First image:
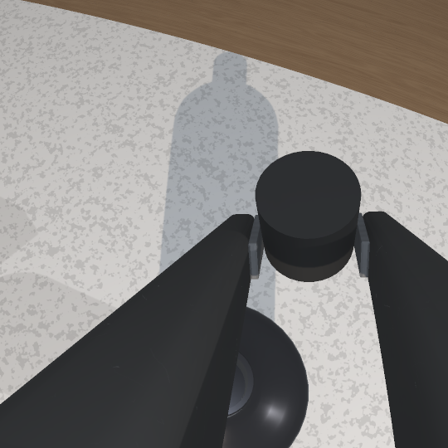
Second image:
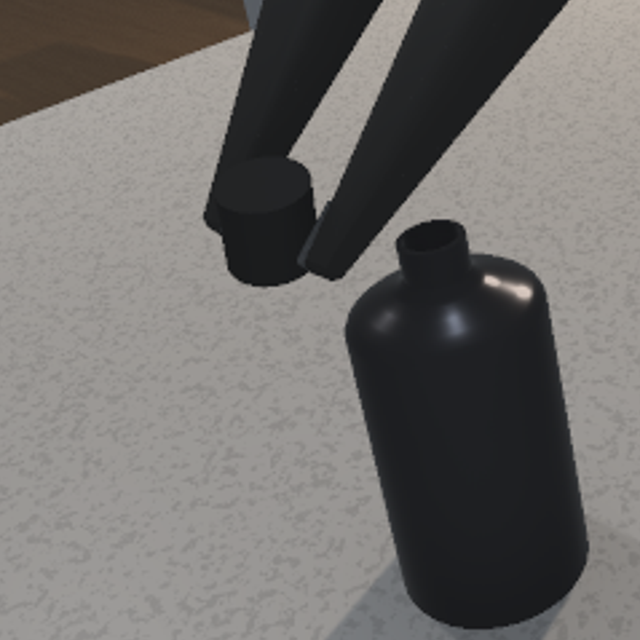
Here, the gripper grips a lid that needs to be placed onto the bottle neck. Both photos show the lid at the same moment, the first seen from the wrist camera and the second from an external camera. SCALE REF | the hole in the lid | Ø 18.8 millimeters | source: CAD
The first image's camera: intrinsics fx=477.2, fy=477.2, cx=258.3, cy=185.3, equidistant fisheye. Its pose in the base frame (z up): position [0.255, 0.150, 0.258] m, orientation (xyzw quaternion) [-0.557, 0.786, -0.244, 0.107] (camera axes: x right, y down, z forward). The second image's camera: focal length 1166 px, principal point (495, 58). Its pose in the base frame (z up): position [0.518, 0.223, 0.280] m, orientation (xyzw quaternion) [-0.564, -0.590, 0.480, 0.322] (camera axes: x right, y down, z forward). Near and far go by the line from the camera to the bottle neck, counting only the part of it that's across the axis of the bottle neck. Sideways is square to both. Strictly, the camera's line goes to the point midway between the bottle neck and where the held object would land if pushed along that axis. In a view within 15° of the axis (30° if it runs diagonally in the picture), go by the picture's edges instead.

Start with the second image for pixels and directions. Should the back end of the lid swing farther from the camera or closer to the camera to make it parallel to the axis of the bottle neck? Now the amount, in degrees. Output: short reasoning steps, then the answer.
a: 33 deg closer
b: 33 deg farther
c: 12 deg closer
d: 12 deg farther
If it were straight, the lid would be seen about 64° from end-on
It's seen about 52° from end-on
Its back end leans 64 - 52 = 12° closer to the camera, so its leading end points farther from the camera
So: d

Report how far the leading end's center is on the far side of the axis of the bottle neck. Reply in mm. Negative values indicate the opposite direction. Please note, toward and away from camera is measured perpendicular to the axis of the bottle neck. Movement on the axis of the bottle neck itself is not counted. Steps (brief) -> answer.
Leading end at (274, 257), bottle neck at (430, 236)
Gap along the axis ≈ 9.6 mm
Pushed straight on, it lands at (283, 292)
Its miss has a component of 18.5 px closer to the camera
Scale that way ≈ 1.93 px/mm
Offset = 18.5 / 1.93 = 9.6 mm
So: -9.6

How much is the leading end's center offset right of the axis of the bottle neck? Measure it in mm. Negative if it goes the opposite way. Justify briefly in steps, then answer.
Leading end at (274, 257), bottle neck at (430, 236)
Gap along the axis ≈ 9.6 mm
Pushed straight on, it lands at (283, 292)
Its miss has a component of 155.7 px left
Scale that way ≈ 4.15 px/mm
Offset = 155.7 / 4.15 = 37.5 mm
So: -37.5

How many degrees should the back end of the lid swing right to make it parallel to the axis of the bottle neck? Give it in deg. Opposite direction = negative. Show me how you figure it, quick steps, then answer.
Leading end at (274, 257)
20 mm back along its center line: (263, 187)
If it were straight, that would be at (254, 181)
The difference has a component of 7.9 px right
At about 4.48 px/mm, that's 7.9 / 4.48 = 1.8 mm
Its back end leans asin(1.8 / 20) = 5° that way, so its leading end points left
So: -5

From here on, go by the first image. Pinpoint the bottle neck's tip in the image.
(216, 380)

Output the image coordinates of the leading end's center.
(308, 241)

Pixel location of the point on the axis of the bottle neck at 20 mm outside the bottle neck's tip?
(218, 368)

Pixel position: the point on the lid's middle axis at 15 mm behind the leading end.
(308, 208)

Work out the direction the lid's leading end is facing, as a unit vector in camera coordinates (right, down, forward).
[0.10, 0.58, 0.81]

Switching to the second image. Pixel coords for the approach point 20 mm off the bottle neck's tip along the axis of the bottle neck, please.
(415, 164)

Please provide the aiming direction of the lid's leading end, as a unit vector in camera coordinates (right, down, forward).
[0.03, 0.87, 0.49]

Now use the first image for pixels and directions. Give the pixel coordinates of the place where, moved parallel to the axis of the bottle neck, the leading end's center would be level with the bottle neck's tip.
(301, 256)
